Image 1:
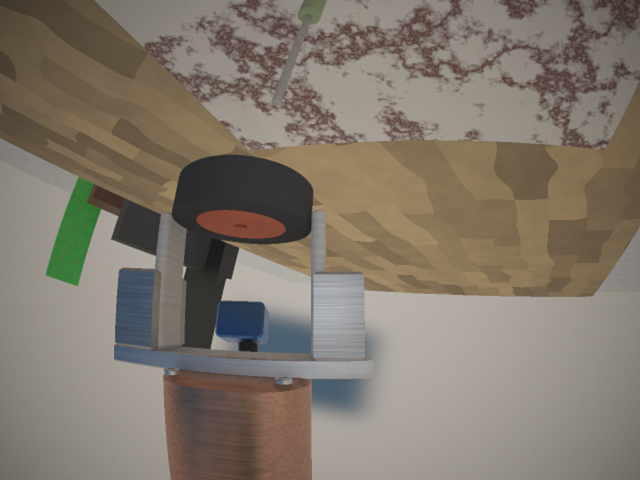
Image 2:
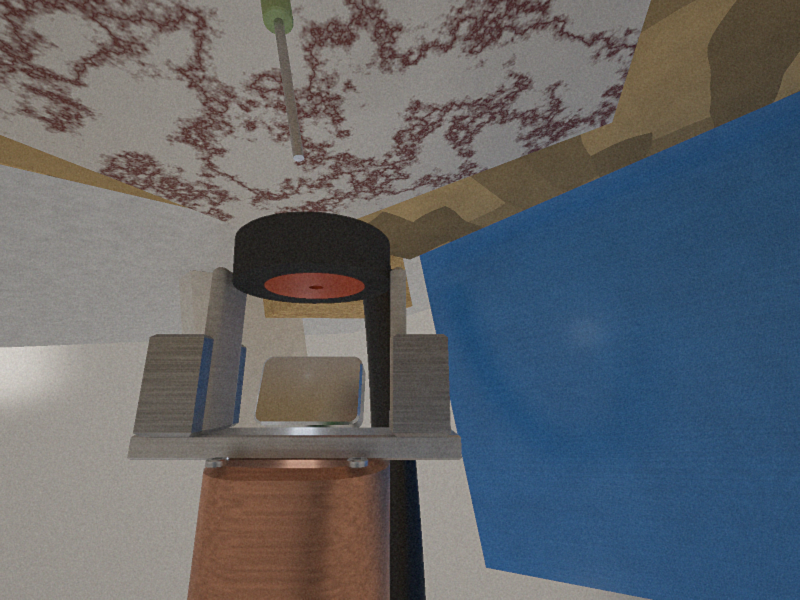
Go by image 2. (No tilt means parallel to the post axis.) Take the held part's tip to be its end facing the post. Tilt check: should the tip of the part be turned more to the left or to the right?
left
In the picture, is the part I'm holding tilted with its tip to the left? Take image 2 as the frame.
No
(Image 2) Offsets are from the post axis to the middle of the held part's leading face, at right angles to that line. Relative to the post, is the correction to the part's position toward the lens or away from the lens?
Away from the lens
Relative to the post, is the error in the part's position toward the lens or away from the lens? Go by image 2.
Toward the lens
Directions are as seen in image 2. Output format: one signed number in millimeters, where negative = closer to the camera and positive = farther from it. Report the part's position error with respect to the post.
-4.9
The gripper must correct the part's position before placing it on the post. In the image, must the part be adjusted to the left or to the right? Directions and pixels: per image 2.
To the left
